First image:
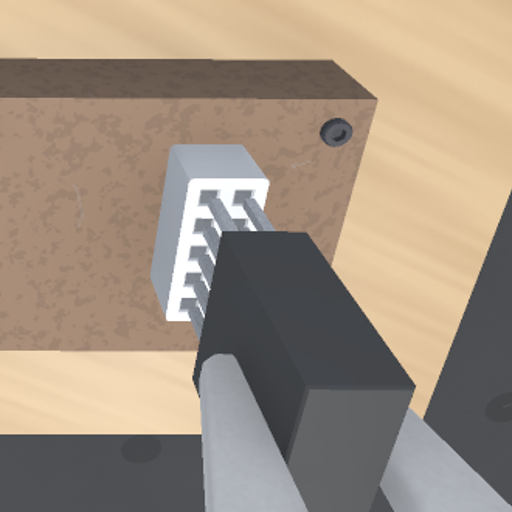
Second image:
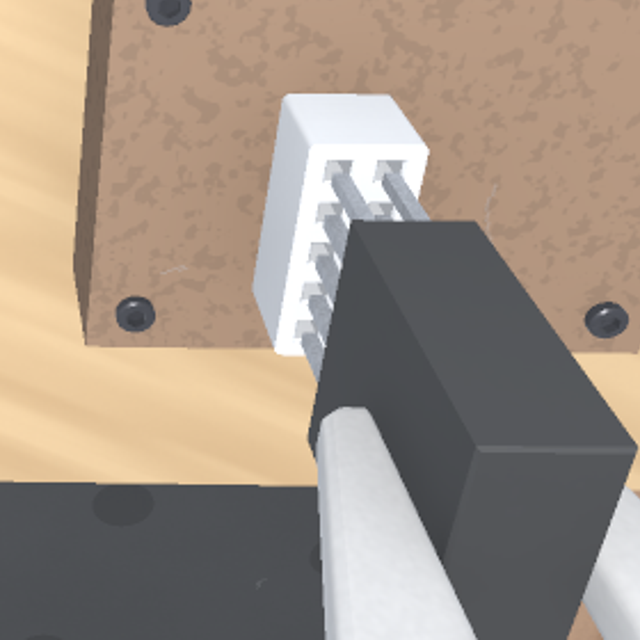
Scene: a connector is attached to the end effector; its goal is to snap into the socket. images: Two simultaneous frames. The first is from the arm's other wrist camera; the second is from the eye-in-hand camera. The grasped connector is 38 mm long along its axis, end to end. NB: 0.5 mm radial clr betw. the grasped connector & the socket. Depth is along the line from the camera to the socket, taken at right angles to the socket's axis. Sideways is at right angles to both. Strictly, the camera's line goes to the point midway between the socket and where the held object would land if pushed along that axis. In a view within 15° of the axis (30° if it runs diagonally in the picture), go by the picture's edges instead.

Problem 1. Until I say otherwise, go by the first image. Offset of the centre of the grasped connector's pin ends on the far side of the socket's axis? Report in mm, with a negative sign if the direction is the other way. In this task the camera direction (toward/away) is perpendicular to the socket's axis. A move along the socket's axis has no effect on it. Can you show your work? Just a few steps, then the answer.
The first image: leading end at (220, 258), socket at (215, 253)
The second image: leading end at (348, 261), socket at (348, 255)
Let g be the gap along the axis, d the offset away from the first image's camera, and s the offset to the right in the first image
s ≈ 0.3 mm
In the first image it looks 1.0 mm out along the axis: 0.66 g + 0.75 d = 1.0
In the second image it looks 0.6 mm out along the axis: 0.66 g - 0.75 d = 0.6
Solving: g = 1.2 mm, d = 0.3 mm
=> 0.3
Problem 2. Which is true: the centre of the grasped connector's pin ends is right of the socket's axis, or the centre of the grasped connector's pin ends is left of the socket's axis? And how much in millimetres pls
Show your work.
Leading end at (220, 258), socket at (215, 253)
Gap along the axis ≈ 1.2 mm
Pushed straight in, it lands at (217, 253)
Its miss has a component of 2.0 px right
Scale that way ≈ 6.67 px/mm
Offset = 2.0 / 6.67 = 0.3 mm
=> right, 0.3 mm
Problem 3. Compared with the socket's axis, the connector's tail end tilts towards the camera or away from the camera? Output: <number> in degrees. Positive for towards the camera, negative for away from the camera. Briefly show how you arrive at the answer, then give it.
If it were straight, the connector would be seen about 42° from end-on
It's seen about 42° from end-on
Its tail end leans 42 - 42 = 0°
=> 0
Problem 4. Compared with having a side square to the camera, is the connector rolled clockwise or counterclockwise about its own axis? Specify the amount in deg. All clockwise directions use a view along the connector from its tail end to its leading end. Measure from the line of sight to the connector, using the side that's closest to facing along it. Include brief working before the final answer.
Across its leading end, its midline runs from (198, 258) to (241, 258)
Square to the camera, that would run from (199, 267) to (240, 249)
So it's rolled about 30° clockwise
=> clockwise, 30°
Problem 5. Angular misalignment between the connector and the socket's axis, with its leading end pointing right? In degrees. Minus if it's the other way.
0
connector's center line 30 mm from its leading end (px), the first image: (302, 418)
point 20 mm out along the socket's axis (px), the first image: (264, 348)
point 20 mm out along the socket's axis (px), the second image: (419, 394)
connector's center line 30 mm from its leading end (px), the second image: (470, 496)
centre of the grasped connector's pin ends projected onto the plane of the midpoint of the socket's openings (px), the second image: (344, 254)
